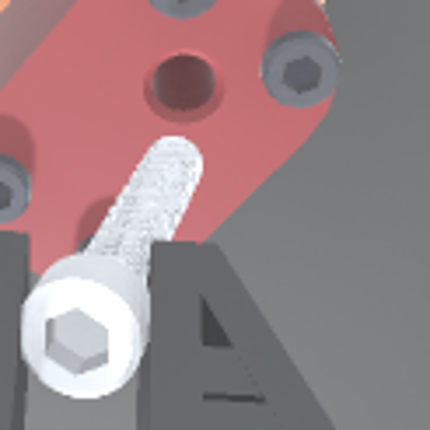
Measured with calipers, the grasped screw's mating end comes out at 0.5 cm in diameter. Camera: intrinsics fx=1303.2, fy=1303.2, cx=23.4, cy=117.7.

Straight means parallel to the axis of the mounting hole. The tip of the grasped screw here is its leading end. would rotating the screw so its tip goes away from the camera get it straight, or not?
no

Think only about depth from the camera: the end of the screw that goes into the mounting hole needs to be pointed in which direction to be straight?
Toward the camera

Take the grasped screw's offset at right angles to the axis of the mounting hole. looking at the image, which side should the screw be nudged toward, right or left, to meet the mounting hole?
right

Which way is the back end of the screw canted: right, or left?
It's canted left.

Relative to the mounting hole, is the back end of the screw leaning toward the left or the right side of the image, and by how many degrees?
Toward the left side, 11 degrees

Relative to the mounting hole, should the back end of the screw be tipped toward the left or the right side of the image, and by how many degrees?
Toward the right side, 11 degrees

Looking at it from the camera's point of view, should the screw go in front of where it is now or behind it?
front

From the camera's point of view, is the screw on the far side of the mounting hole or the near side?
The far side

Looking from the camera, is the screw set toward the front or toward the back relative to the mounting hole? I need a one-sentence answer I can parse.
It is set toward the back.
